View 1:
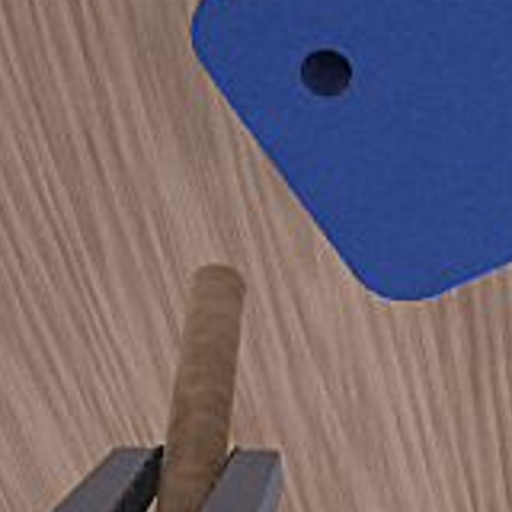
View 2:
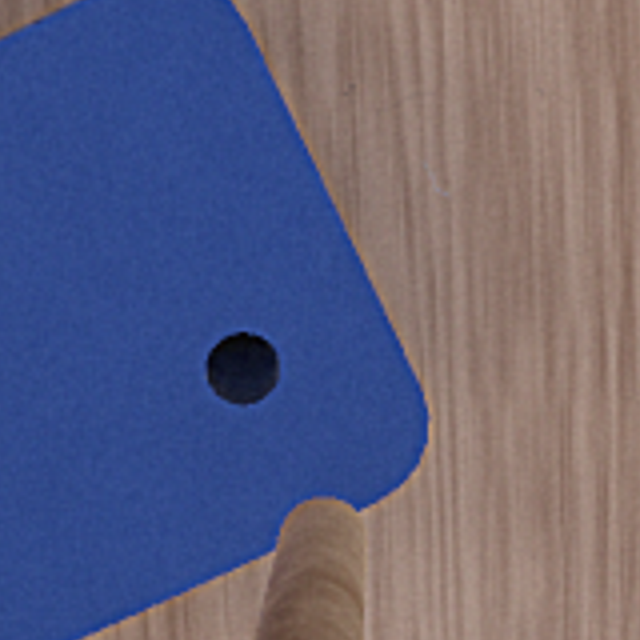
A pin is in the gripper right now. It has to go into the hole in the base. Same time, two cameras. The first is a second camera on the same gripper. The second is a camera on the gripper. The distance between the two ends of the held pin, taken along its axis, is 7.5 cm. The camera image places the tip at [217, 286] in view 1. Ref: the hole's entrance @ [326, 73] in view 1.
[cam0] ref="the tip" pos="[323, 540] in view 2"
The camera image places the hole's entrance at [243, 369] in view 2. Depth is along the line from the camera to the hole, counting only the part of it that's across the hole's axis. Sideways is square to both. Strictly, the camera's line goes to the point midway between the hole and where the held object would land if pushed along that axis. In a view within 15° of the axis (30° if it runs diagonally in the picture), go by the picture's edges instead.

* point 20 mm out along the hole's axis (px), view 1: [305, 121]
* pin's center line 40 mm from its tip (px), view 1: [191, 487]
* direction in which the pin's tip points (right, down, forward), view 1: [-0.10, -0.66, 0.75]
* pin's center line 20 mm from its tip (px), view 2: [313, 609]
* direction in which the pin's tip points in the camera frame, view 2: [0.11, -0.10, 0.99]
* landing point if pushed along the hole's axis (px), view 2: [271, 355]
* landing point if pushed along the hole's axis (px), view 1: [308, 83]
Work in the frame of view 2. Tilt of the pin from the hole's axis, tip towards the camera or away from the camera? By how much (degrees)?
away, 6 degrees
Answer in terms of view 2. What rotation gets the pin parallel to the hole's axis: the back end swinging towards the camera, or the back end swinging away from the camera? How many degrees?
away, 6 degrees
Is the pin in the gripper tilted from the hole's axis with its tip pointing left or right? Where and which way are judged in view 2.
right
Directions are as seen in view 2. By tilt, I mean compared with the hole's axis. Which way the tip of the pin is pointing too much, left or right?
It points too much to the right.
